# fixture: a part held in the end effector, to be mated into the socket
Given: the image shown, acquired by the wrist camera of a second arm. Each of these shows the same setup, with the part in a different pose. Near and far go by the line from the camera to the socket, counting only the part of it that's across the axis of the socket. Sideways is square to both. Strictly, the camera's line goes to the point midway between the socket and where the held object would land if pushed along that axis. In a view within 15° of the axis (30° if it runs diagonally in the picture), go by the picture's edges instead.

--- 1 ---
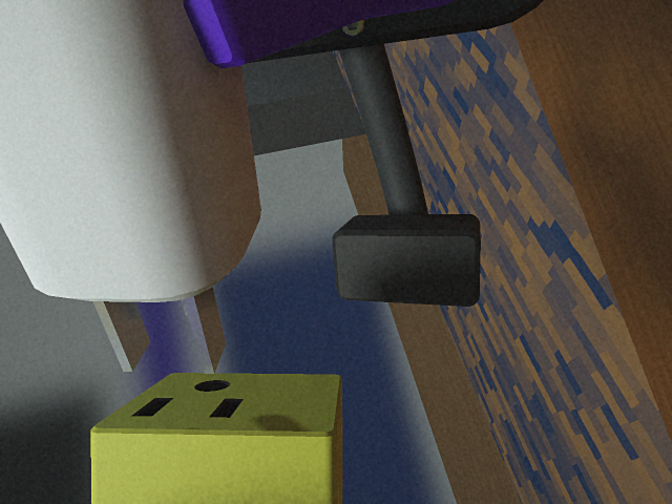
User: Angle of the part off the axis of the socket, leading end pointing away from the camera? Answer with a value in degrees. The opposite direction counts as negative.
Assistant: 30.3
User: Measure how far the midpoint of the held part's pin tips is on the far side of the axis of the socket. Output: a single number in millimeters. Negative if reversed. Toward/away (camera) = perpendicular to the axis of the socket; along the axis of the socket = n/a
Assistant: -5
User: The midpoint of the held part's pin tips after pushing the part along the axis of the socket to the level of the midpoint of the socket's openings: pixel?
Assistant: [188, 407]
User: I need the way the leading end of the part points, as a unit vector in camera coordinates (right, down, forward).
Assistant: [0.03, 0.84, 0.54]

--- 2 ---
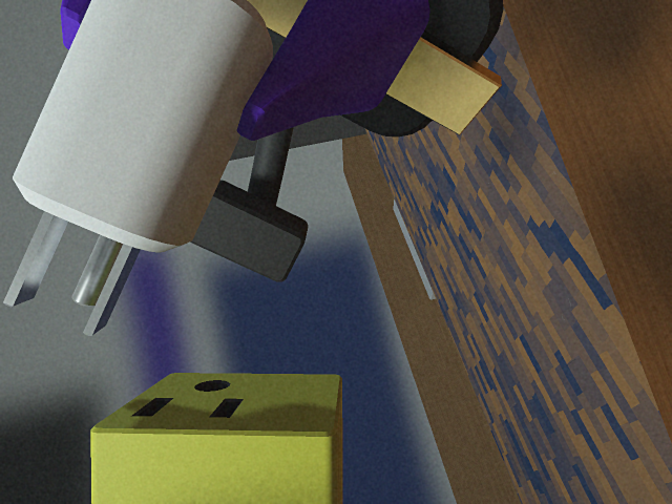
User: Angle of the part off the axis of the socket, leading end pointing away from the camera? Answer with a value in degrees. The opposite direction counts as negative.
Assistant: 12.1
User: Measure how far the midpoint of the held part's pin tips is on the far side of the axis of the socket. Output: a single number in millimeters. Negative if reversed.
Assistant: 11
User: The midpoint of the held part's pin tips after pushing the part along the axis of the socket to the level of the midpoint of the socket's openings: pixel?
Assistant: [71, 395]
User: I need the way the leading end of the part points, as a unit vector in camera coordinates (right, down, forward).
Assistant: [-0.42, 0.91, 0.02]

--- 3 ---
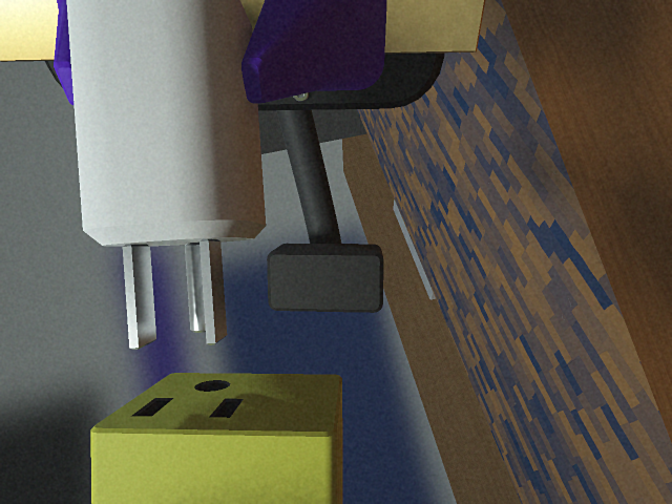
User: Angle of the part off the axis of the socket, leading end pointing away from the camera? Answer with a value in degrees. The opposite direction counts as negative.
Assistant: -1.4
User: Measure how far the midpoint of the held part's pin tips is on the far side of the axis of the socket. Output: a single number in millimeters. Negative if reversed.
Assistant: 1
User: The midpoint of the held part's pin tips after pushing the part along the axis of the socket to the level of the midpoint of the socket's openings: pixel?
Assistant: [192, 396]
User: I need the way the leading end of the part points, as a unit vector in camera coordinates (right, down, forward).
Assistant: [0.07, 1.00, 0.01]

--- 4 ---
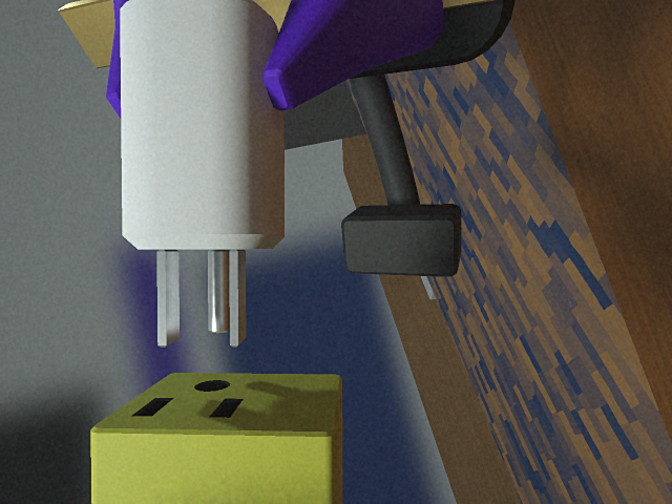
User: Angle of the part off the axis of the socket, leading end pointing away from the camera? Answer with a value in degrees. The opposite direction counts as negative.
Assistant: 0.0
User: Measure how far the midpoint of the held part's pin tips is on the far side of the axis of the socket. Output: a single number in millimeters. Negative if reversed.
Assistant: 6
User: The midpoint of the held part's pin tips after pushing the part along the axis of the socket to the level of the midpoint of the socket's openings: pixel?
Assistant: [212, 385]
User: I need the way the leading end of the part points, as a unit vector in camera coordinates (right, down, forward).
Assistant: [0.00, 1.00, 0.01]

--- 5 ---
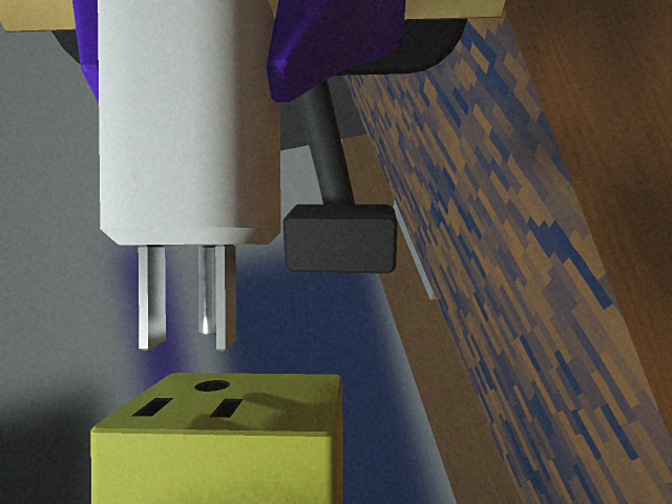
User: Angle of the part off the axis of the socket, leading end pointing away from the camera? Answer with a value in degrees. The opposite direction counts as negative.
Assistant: 0.0
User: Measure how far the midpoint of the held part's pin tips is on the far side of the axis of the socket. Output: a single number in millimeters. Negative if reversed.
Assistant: 0
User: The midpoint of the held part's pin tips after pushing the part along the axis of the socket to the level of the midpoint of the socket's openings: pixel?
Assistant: [201, 396]
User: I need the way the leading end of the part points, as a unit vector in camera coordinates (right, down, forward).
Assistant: [0.00, 1.00, 0.01]

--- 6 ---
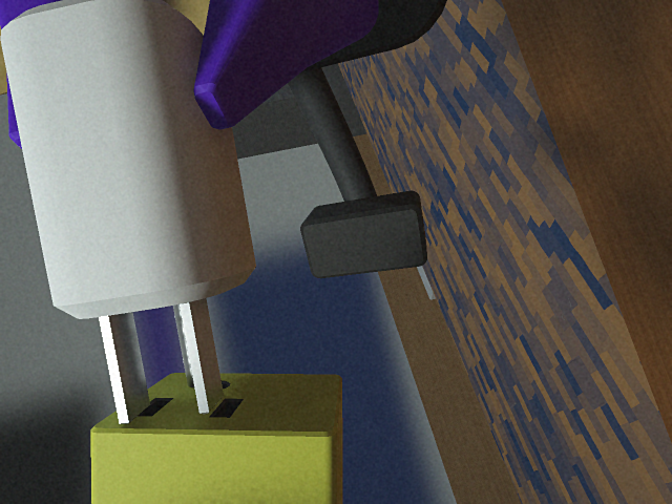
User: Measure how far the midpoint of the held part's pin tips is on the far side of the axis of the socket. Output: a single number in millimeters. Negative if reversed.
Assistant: -5
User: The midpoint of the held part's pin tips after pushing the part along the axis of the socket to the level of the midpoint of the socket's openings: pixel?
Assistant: [188, 407]
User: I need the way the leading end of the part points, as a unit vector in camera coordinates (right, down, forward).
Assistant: [0.16, 0.99, 0.05]

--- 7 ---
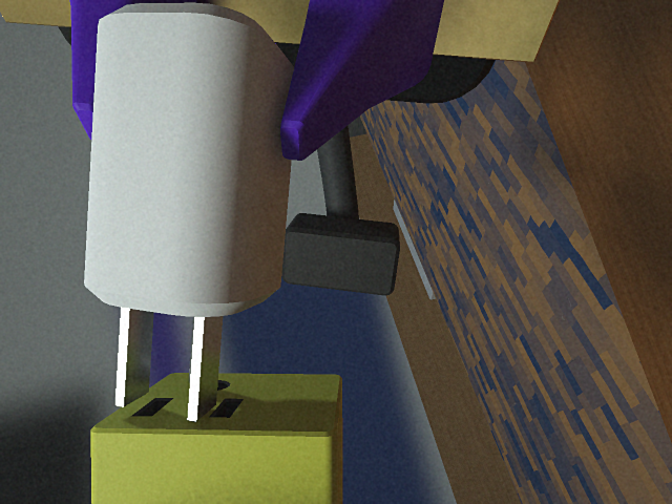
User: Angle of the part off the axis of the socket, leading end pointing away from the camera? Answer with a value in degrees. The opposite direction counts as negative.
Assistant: 4.9
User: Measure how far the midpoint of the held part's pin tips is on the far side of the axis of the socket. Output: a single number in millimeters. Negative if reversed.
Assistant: -2
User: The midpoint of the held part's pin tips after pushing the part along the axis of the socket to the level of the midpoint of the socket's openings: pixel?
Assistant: [184, 401]
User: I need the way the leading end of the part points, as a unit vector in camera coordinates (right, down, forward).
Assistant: [-0.09, 0.99, 0.07]
